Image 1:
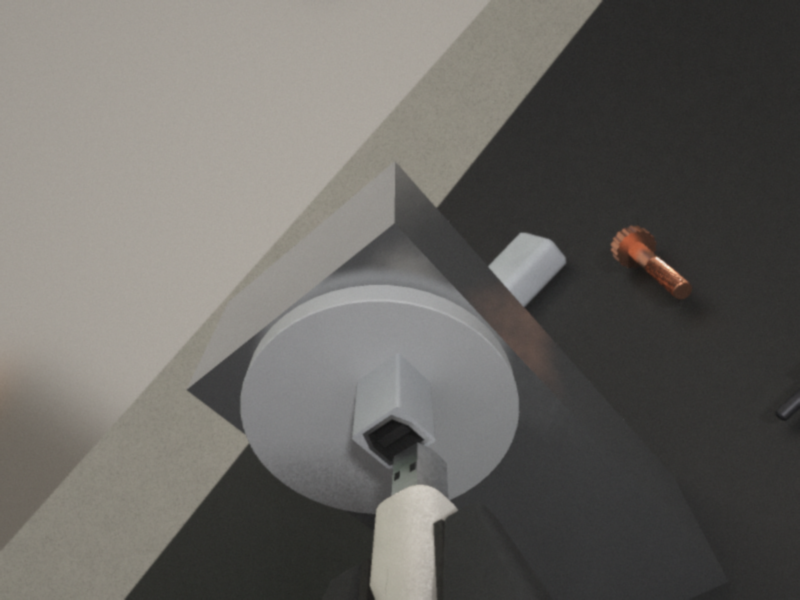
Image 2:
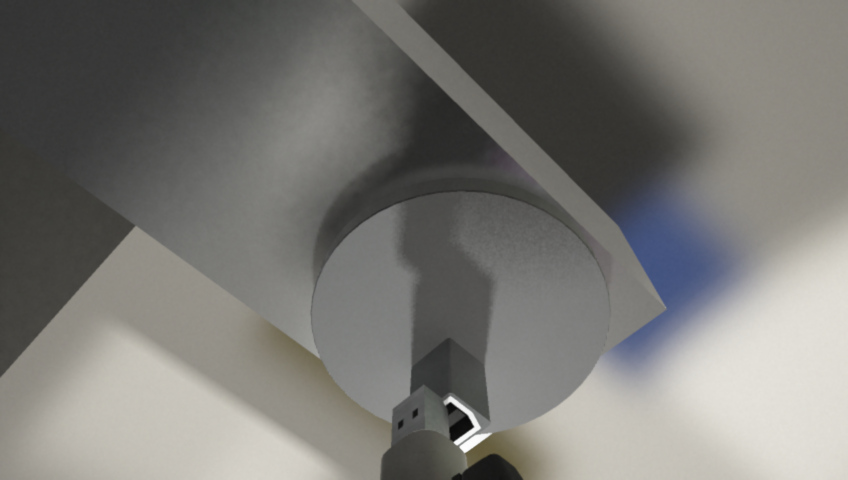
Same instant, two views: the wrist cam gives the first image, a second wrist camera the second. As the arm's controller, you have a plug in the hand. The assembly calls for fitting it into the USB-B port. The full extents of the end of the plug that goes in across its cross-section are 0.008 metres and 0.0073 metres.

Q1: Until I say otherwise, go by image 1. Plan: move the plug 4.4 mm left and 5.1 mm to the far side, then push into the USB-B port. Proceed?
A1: No. That move goes the wrong way. Tilt the plug's tail end 2.1 degrees right, pivoting on its leading end. Shift the plug 4.4 mm left and 5.1 mm to the near side. Then slide it straight in.
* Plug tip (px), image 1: (417, 460)
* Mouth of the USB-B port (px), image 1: (393, 438)
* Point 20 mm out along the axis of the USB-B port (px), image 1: (393, 530)
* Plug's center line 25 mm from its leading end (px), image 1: (416, 581)
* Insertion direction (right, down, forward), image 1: [0.00, -0.50, 0.87]
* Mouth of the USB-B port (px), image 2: (449, 424)
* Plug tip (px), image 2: (422, 406)
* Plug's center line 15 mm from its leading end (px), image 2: (423, 473)
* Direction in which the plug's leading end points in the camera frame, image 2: [-0.01, -0.48, 0.88]
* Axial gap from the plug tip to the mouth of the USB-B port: 0.3 mm
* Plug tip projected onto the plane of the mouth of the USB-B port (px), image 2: (422, 405)
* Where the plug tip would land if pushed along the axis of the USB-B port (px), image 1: (417, 458)
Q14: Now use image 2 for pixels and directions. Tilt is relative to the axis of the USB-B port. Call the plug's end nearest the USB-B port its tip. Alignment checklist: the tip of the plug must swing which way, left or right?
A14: right
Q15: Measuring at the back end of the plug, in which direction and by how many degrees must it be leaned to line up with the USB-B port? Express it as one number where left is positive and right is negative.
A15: +2.2°
